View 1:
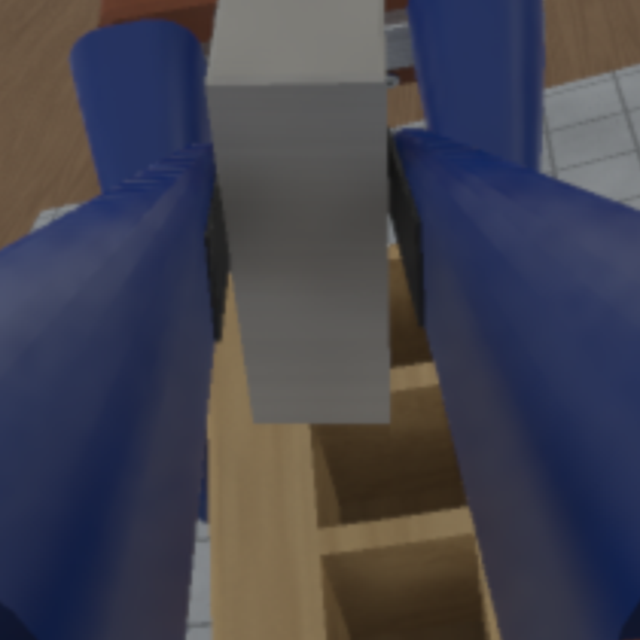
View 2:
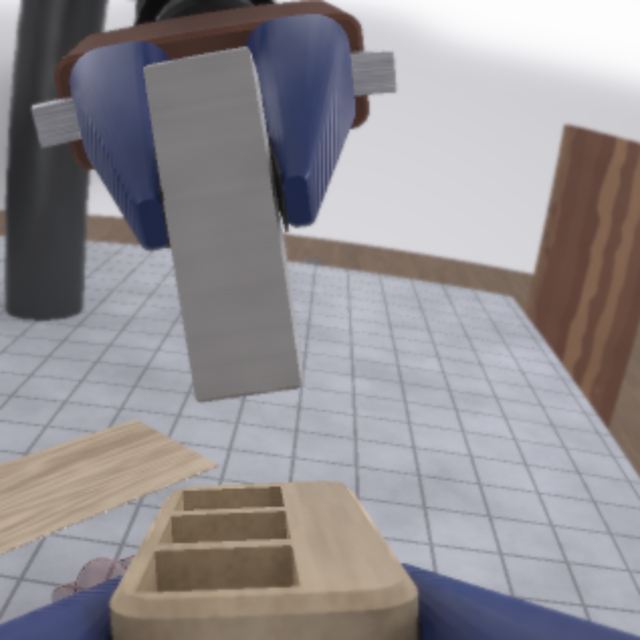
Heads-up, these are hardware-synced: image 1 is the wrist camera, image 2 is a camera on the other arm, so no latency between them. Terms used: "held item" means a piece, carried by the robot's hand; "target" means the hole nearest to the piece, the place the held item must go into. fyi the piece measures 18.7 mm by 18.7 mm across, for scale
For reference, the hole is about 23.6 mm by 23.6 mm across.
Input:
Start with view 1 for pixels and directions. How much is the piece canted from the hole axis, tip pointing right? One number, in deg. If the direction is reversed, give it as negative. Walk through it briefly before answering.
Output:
Tip at (323, 373)
50 mm back along its center line: (304, 106)
If it were straight, that would be at (256, 128)
The difference has a component of 51.5 px right
At about 8.8 px/mm, that's 51.5 / 8.8 = 5.9 mm
Its tail end leans asin(5.9 / 50) = 7° that way, so its tip points left
=> -7
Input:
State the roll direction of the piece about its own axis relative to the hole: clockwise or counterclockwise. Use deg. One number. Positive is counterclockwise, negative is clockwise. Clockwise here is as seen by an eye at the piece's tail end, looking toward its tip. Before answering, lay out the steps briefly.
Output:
Across its tip, its midline runs from (262, 374) to (384, 373)
Matched to the hole, that would run from (262, 378) to (383, 368)
So it's rolled about 5° clockwise
=> -5
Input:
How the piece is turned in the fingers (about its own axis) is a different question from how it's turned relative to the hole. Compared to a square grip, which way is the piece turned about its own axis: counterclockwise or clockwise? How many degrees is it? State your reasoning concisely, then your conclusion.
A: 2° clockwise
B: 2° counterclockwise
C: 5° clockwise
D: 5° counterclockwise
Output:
Across its tip, its midline runs from (262, 374) to (384, 373)
Square in the fingers, that would run from (262, 377) to (383, 369)
So it's rolled about 5° clockwise
=> C
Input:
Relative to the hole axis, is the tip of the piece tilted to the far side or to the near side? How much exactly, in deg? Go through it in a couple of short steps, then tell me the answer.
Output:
If it were straight, the piece would be seen about 35° from end-on
It's seen about 37° from end-on
Its tail end leans 37 - 35 = 2° to the far side, so its tip points to the near side
=> 2° to the near side
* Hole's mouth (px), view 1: (386, 454)
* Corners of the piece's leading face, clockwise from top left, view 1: (266, 327), (383, 326), (384, 422), (258, 423)
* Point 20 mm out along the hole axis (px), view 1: (371, 387)
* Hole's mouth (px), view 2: (226, 526)
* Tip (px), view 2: (253, 389)
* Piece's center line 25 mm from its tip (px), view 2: (232, 256)
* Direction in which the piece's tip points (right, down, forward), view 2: [0.15, 0.95, 0.26]
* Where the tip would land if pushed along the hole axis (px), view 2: (258, 524)
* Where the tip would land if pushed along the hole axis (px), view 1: (347, 460)
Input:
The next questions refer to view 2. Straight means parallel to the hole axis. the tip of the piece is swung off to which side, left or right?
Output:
right
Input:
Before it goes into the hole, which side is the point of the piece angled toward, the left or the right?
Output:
It's angled toward the right.
